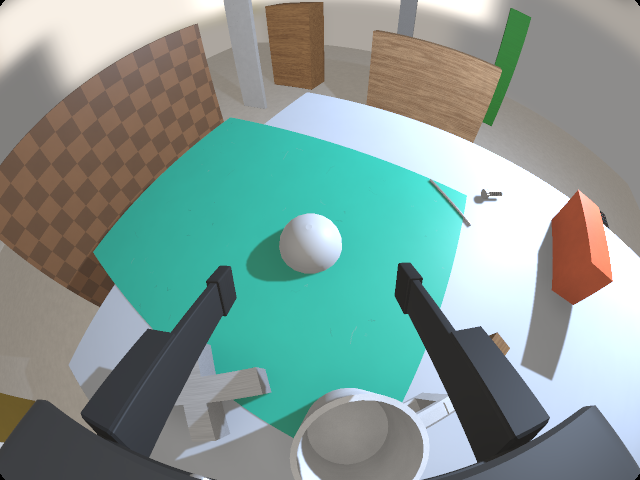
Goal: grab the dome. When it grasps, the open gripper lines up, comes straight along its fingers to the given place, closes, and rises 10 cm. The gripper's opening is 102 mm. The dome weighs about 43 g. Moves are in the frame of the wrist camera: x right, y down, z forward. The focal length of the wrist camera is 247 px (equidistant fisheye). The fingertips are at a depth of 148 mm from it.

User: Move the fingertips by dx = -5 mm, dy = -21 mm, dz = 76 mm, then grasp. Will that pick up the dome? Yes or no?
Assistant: No

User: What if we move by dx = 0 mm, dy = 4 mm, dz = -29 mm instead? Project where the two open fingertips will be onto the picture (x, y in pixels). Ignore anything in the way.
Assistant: [216, 298] and [412, 296]

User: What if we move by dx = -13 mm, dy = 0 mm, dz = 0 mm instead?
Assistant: [215, 281] and [375, 280]

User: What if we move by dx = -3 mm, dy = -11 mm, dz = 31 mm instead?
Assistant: [243, 261] and [379, 258]

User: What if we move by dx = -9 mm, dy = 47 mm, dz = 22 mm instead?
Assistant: [236, 337] and [372, 338]

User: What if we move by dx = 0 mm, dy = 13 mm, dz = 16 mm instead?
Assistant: [242, 296] and [388, 294]

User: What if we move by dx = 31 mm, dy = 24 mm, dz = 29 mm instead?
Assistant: [288, 308] and [420, 303]

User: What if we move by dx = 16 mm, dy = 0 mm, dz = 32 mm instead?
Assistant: [268, 276] and [403, 272]

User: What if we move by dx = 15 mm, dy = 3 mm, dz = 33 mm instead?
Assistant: [267, 279] and [401, 276]
